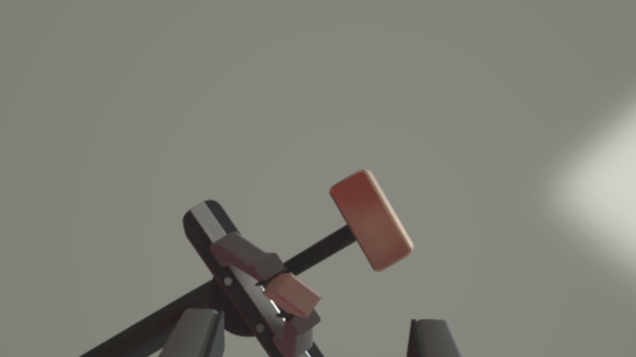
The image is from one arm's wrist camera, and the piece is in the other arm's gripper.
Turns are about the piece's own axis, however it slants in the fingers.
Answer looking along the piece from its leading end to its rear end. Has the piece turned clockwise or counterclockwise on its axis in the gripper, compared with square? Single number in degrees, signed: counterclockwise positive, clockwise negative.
19
